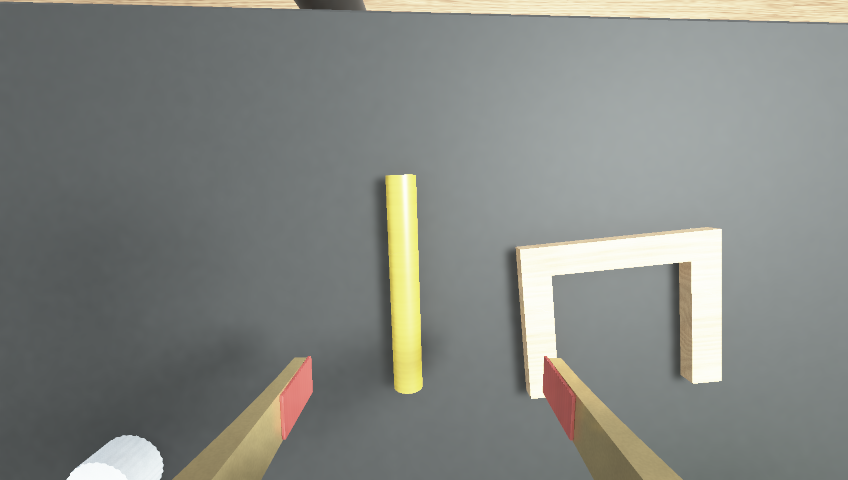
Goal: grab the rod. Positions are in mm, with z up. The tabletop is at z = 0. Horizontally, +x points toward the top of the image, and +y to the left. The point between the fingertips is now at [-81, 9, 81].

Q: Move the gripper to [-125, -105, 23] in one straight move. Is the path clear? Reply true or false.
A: true

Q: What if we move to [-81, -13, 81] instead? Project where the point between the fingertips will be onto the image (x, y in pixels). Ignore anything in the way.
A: [480, 373]
